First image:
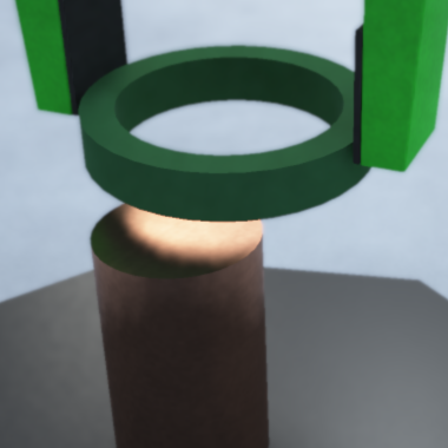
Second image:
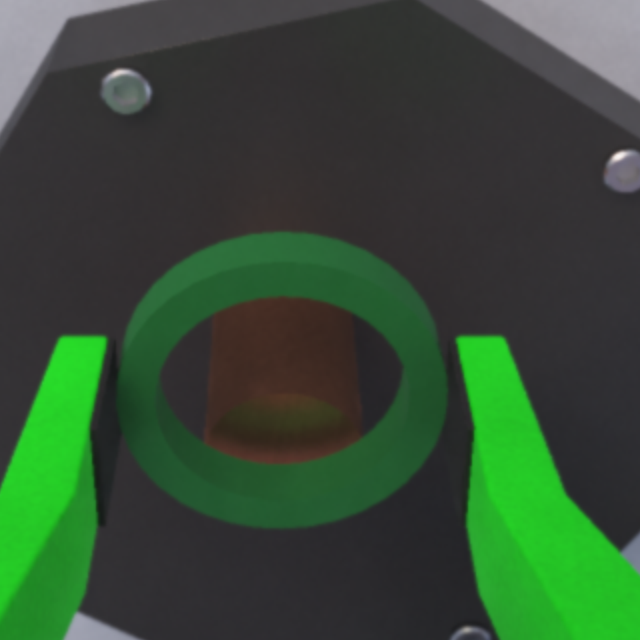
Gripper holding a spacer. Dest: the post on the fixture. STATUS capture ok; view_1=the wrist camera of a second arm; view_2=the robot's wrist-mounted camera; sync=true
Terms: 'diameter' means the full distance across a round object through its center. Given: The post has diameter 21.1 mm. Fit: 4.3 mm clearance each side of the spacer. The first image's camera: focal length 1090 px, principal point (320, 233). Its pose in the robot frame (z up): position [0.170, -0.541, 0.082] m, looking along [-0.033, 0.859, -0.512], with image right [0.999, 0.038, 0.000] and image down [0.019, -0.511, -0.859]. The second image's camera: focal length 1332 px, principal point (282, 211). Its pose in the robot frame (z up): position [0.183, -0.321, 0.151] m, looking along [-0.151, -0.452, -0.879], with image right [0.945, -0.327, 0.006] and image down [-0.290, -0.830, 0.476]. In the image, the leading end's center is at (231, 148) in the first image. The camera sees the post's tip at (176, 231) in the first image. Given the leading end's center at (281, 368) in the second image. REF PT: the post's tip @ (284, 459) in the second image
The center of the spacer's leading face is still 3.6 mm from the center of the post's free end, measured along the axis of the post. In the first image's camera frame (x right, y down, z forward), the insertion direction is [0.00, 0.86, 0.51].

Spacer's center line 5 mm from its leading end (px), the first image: (230, 114)
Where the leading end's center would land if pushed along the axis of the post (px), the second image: (281, 351)
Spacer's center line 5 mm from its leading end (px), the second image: (282, 393)

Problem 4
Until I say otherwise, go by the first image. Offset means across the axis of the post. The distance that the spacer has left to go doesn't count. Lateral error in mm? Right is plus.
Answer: 8 mm

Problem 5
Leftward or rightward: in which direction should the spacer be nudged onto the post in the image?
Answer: Leftward

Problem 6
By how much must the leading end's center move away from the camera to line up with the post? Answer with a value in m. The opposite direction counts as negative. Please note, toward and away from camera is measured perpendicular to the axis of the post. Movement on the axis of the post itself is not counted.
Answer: -0.015

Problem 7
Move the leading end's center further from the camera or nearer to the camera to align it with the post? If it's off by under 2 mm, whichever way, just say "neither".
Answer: Nearer

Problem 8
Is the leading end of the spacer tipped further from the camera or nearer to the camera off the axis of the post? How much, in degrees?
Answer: Further, 1°
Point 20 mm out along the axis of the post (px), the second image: (285, 569)
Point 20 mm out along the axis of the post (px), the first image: (165, 80)

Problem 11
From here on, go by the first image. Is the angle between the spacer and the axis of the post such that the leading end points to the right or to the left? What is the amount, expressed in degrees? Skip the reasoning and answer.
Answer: 0°
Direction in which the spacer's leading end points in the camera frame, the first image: [-0.01, 0.85, 0.53]
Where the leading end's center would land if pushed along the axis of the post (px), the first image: (232, 172)

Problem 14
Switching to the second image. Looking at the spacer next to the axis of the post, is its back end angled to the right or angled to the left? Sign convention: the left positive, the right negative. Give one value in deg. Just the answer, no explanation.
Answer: -1

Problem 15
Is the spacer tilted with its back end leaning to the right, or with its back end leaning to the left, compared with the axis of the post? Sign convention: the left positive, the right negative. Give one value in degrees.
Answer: -1

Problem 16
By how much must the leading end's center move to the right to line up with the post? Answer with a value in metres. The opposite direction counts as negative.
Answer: 0.000
